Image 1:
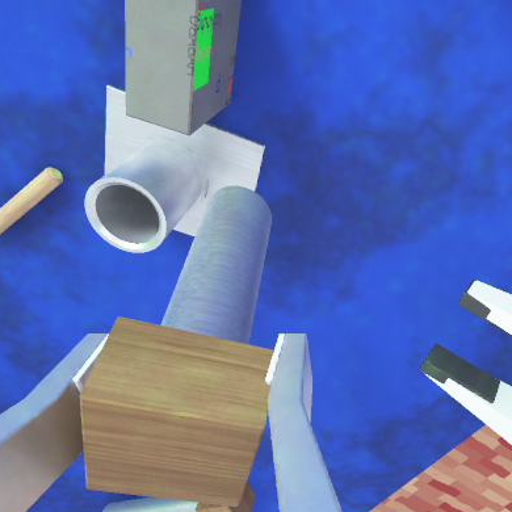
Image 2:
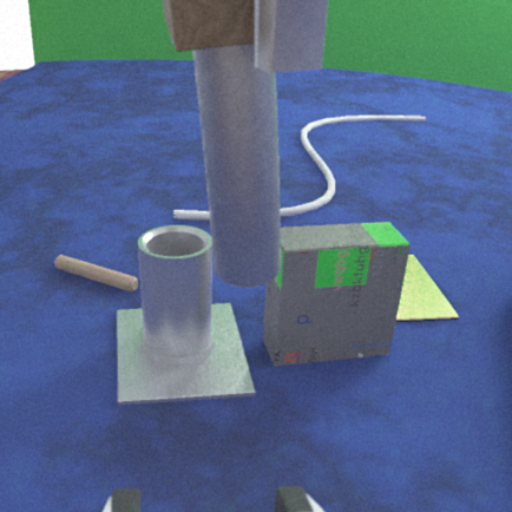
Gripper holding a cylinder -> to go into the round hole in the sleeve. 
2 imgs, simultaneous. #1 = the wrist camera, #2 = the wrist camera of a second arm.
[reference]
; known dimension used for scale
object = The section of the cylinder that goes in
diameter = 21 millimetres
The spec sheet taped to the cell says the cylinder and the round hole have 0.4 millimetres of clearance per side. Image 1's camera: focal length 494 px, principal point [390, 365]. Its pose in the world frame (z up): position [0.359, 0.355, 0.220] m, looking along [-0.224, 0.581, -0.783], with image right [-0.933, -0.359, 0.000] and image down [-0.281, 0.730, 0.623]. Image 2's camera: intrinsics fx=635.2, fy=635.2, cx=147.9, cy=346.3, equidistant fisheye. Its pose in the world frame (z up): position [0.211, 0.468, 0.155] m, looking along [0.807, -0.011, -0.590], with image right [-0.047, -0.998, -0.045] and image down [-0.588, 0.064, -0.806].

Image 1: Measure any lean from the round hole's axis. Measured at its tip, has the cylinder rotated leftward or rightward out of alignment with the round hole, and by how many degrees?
Leftward, 3.9°

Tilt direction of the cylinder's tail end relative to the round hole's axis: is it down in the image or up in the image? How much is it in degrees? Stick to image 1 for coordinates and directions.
down, 7.3°

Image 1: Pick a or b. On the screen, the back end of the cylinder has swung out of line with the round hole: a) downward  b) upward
a

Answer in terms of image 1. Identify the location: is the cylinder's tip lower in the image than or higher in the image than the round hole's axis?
higher

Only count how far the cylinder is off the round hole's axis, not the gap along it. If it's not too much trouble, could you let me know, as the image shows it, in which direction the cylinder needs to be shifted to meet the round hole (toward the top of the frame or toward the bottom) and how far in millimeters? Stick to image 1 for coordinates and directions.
Toward the bottom of the frame, 5 mm

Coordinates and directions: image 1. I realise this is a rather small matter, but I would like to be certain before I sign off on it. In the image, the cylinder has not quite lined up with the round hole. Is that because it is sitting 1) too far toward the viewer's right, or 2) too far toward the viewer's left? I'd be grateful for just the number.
1
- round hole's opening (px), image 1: [126, 217]
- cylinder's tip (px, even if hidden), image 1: [240, 212]
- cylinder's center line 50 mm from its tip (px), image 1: [214, 305]
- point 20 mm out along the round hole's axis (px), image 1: [100, 240]
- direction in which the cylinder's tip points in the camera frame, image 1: [-0.07, -0.72, 0.70]
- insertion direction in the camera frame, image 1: [0.00, -0.62, 0.78]
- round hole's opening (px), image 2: [175, 241]
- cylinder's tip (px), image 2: [247, 271]
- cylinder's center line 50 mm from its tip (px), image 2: [239, 125]
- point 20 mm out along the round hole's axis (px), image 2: [173, 191]
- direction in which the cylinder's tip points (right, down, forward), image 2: [0.13, 0.73, 0.67]
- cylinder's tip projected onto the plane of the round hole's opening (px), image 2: [246, 292]
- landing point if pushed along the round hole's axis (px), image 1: [245, 204]
